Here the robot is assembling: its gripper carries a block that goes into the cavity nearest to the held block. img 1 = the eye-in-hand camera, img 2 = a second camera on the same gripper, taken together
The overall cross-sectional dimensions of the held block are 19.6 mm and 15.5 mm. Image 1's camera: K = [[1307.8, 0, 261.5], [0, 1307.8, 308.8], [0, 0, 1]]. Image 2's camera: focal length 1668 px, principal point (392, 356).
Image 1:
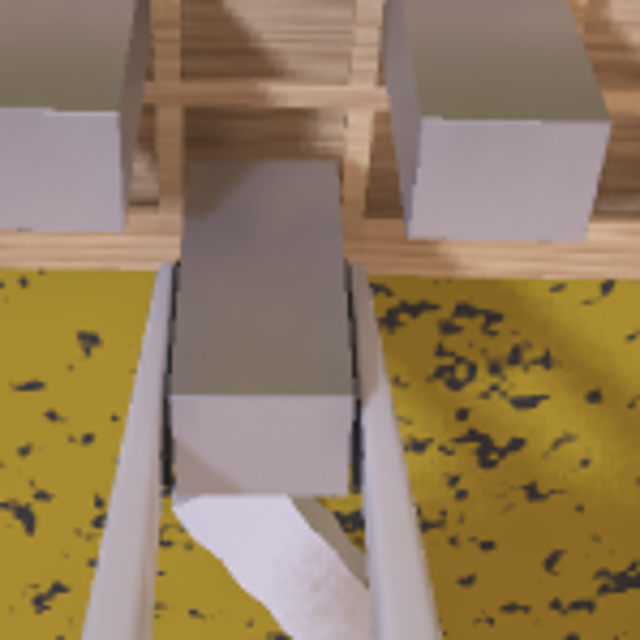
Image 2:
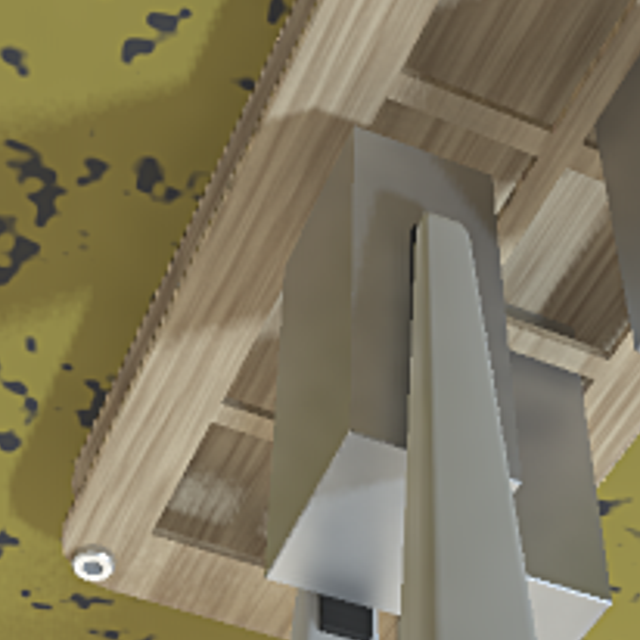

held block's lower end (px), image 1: (262, 208)
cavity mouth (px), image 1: (263, 163)
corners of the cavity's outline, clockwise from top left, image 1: (181, 104), (348, 108), (339, 217), (183, 214)
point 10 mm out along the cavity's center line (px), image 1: (263, 206)
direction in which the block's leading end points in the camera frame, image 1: [0.00, -0.65, 0.76]
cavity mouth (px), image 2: (418, 205)
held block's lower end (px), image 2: (386, 221)
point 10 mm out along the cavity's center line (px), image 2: (420, 262)
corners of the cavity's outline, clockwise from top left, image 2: (386, 97), (538, 157), (447, 303), (303, 251)
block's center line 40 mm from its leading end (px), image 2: (389, 494)
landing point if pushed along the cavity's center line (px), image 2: (385, 193)
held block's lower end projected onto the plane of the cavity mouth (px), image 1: (262, 186)
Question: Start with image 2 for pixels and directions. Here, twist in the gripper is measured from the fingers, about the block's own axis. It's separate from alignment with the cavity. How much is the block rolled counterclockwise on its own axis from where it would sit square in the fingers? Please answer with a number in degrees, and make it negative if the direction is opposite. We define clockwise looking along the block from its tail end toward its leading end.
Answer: 0
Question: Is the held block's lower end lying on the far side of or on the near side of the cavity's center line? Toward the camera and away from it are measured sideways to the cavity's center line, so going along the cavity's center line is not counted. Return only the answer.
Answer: near side
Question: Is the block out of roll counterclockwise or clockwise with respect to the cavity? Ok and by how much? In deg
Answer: counterclockwise, 1°
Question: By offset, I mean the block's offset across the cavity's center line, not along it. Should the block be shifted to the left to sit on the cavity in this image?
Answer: No
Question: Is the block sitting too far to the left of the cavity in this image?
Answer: Yes
